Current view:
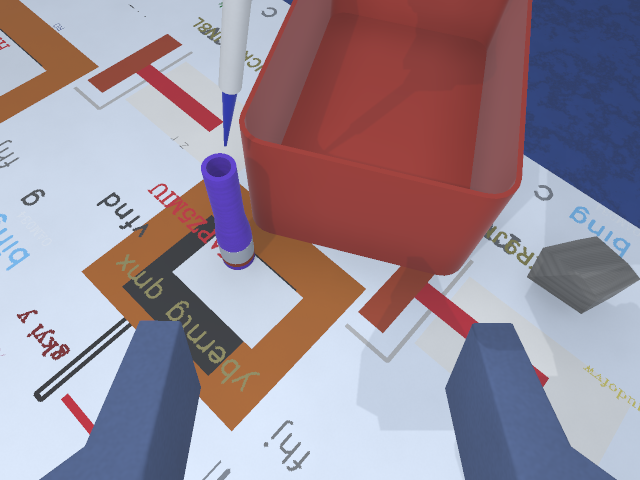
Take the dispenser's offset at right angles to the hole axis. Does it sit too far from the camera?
Yes.
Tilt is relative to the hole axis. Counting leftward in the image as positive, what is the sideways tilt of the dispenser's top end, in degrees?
-9.1°
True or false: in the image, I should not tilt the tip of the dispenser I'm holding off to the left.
True
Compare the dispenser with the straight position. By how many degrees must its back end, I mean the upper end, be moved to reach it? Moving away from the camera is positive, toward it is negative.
+5.5°
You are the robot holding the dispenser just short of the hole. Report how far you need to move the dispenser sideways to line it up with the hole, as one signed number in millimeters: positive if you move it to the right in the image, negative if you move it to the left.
-5 mm
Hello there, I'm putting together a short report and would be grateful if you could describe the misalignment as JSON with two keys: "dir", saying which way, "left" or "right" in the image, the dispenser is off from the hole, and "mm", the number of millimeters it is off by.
{"dir": "right", "mm": 5}
